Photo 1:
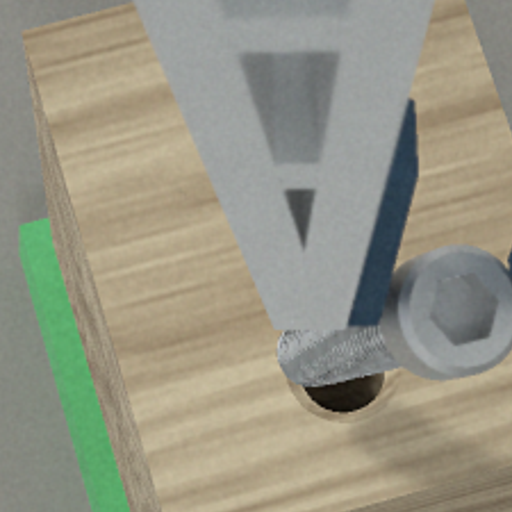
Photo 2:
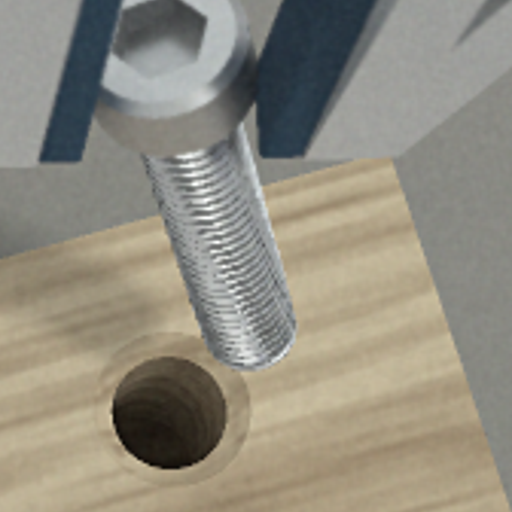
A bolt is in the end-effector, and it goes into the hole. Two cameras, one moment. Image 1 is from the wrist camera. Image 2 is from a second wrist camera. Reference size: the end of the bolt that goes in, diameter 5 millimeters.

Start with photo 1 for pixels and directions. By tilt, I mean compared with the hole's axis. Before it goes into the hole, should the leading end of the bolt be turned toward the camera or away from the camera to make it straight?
toward
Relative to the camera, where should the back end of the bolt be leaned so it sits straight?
Away from the camera
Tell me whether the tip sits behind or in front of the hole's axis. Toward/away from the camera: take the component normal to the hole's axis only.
In front
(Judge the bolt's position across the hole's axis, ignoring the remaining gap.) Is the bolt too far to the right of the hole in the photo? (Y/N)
N
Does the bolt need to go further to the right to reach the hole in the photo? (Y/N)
Y
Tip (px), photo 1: (308, 353)
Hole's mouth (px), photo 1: (343, 367)
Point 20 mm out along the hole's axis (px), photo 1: (362, 272)
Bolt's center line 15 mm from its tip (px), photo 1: (379, 333)
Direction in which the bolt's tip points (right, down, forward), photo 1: [-0.25, 0.05, 0.97]
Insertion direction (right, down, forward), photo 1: [0.01, 0.29, 0.96]
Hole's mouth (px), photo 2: (171, 408)
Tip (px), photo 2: (250, 331)
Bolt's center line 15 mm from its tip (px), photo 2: (208, 195)
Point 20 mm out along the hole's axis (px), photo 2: (216, 327)
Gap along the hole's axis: 9.6 mm
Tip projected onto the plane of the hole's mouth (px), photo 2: (227, 370)
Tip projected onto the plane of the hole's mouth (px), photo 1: (302, 394)
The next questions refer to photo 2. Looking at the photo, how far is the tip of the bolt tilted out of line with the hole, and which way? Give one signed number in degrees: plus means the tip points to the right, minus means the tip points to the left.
15°
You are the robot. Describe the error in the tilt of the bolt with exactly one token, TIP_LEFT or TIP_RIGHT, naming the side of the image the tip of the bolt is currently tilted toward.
TIP_RIGHT
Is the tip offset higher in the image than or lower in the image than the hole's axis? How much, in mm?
2.1 mm higher
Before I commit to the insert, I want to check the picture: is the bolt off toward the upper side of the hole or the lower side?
It's off toward the upper side in the picture.
